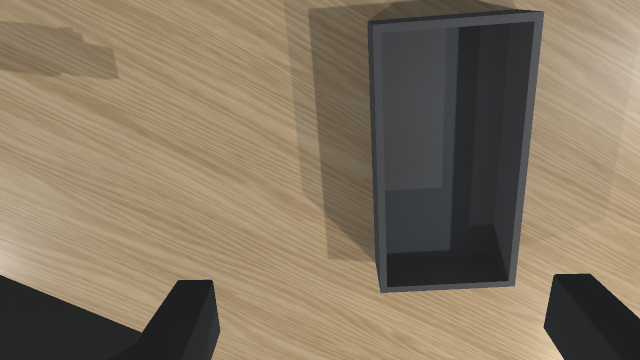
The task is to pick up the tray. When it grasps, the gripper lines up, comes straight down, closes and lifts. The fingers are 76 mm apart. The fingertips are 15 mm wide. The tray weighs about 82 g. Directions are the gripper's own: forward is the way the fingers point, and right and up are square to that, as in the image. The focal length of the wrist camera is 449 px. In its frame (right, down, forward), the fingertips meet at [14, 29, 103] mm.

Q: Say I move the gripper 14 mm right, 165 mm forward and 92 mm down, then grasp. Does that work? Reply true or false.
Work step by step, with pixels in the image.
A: Open fingertips: [313, 259] and [431, 257]
Their height above the table: 8 mm
Way in: a finger hits the tray at [439, 289].
Answer: false

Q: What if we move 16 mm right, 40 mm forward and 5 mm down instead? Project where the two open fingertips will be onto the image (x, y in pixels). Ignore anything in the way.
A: [298, 239] and [541, 235]

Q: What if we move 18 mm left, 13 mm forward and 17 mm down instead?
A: [171, 327] and [448, 324]

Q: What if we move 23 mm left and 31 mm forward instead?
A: [165, 240] and [421, 235]
